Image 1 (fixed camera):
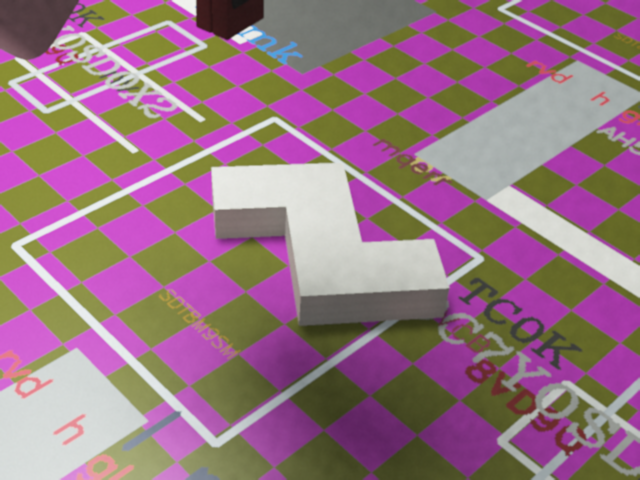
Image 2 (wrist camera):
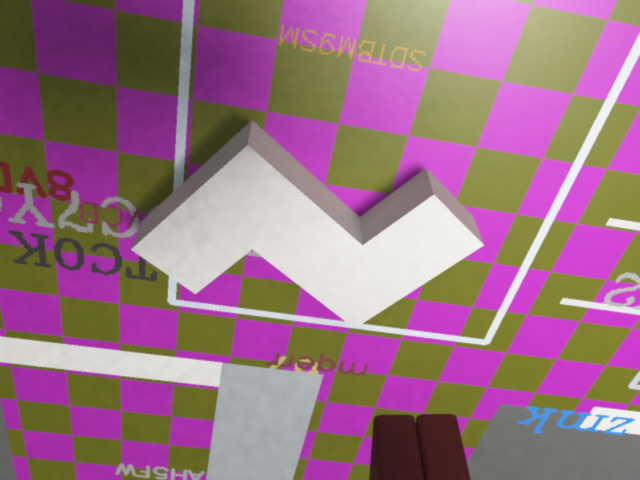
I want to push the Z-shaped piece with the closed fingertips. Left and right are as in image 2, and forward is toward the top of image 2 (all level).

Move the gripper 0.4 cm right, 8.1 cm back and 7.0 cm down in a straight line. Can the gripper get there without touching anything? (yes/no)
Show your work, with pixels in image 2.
Path of the gripper's tip: [410, 447] to [375, 408]
Height above the table: 12.3 cm to 5.3 cm
Nothing is in the way.
Answer: yes
